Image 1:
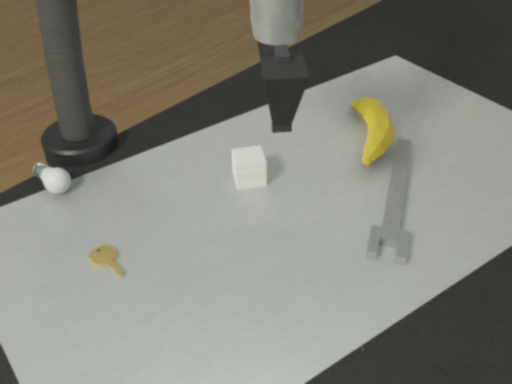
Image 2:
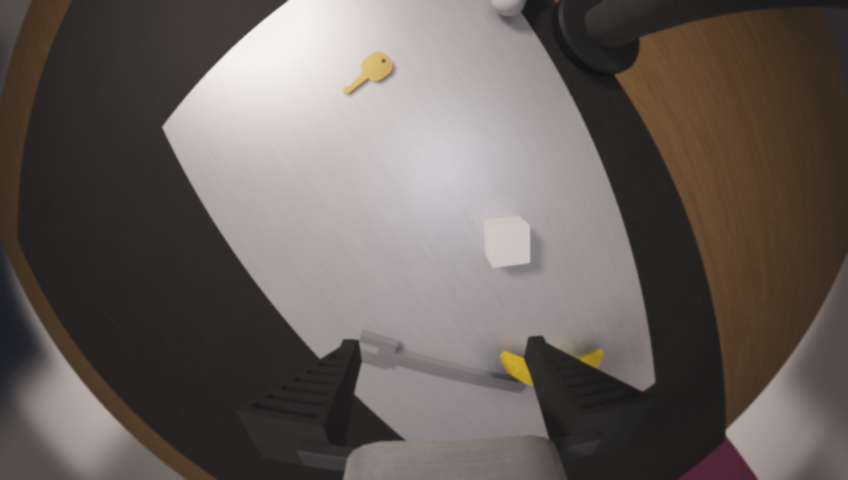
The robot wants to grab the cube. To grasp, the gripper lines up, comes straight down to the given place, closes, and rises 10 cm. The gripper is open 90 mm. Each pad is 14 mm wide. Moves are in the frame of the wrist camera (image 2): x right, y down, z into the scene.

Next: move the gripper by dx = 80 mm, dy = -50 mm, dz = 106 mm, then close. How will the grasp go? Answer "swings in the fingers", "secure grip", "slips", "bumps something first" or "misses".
secure grip
